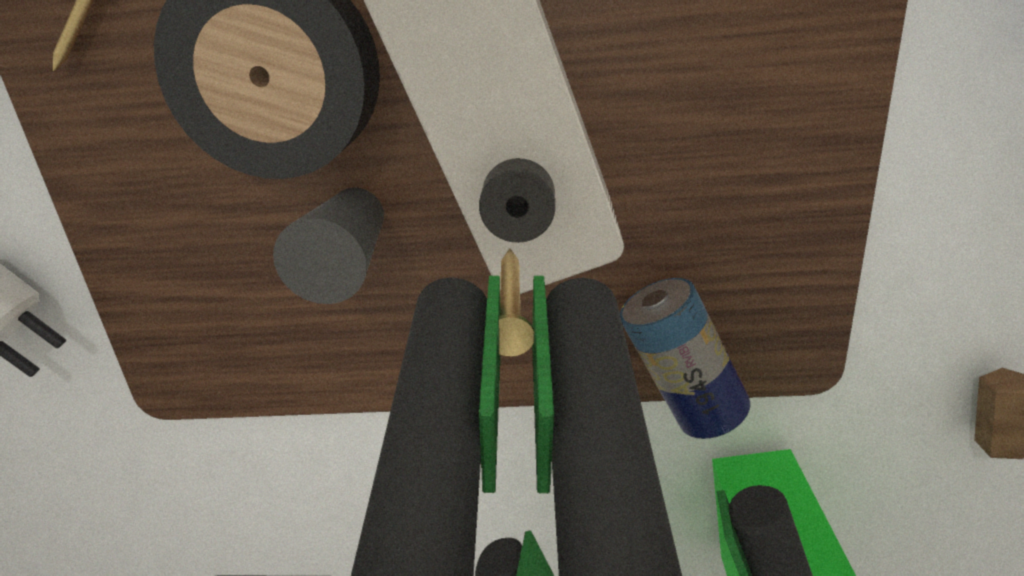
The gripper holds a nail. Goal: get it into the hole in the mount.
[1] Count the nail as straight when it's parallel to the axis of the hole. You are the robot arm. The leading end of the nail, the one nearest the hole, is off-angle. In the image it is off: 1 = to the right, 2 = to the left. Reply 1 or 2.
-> 2
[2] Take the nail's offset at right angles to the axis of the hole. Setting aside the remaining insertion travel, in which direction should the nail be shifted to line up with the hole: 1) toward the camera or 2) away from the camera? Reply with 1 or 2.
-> 1
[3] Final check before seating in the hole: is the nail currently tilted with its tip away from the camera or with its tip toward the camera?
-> It is tilted with its tip 5° toward the camera.
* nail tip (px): (509, 249)
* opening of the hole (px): (517, 207)
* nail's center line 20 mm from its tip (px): (510, 301)
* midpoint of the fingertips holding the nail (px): (516, 311)
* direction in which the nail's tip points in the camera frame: [0.00, -0.53, 0.85]
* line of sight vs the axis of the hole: 19 degrees
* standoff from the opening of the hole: 24 mm
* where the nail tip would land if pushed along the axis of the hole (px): (514, 211)
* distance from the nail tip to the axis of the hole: 1 mm
